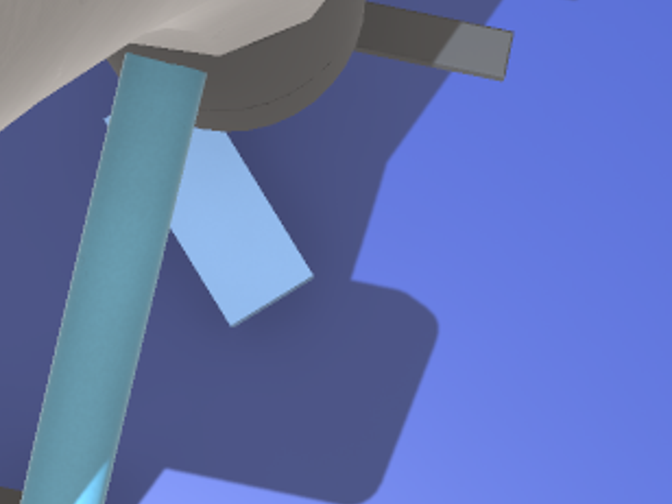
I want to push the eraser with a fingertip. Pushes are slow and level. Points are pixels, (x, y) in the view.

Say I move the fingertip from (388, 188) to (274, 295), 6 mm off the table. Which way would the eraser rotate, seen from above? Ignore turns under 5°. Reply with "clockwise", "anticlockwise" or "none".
clockwise
